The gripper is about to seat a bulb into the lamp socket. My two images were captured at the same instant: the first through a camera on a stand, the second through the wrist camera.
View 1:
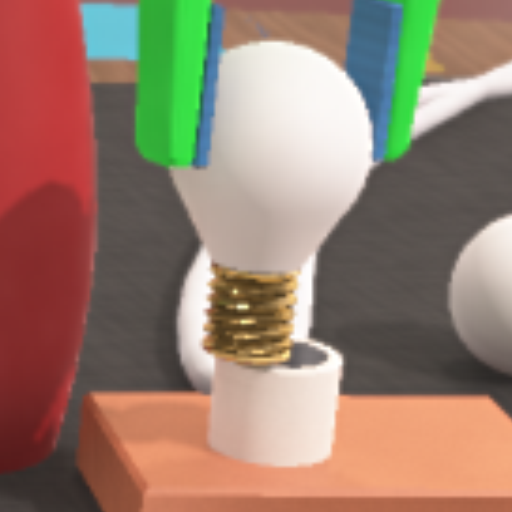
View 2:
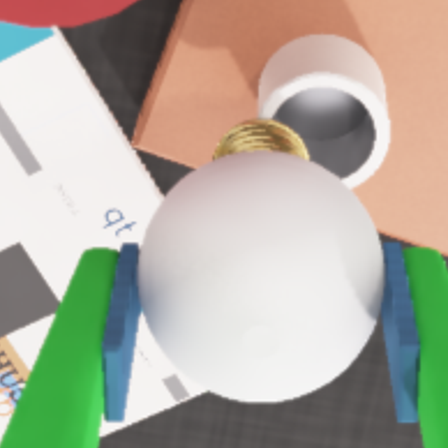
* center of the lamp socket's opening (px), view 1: (279, 352)
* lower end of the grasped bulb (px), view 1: (245, 352)
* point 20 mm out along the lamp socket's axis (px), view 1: (293, 225)
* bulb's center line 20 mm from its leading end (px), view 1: (260, 222)
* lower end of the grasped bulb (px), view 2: (260, 161)
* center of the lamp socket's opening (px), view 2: (322, 135)
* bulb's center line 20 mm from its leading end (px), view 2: (260, 228)
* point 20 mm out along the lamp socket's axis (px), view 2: (324, 203)
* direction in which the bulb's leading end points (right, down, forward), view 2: [0.00, -0.33, 0.94]
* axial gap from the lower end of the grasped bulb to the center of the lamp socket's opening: 1.8 mm
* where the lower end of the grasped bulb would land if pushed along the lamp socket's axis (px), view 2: (261, 155)
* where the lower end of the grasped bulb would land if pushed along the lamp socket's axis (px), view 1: (244, 364)

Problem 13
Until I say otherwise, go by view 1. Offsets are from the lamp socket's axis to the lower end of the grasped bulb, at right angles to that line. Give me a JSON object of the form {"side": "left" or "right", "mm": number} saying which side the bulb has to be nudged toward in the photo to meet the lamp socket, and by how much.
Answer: {"side": "right", "mm": 5.0}

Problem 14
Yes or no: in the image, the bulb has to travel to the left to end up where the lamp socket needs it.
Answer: No

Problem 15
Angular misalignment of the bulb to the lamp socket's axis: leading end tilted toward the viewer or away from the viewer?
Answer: toward

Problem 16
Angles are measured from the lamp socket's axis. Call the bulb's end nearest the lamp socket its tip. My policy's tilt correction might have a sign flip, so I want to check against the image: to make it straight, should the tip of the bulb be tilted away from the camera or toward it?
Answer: The tip should be tilted away from the camera.

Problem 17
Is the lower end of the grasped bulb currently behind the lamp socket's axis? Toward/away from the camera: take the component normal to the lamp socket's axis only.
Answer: no

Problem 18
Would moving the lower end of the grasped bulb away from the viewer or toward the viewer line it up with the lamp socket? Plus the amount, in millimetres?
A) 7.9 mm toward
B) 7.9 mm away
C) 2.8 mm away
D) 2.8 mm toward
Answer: B

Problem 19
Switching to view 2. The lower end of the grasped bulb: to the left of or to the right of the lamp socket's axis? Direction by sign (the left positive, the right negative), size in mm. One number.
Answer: 8.7

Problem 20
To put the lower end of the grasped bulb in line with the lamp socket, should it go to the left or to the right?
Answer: right
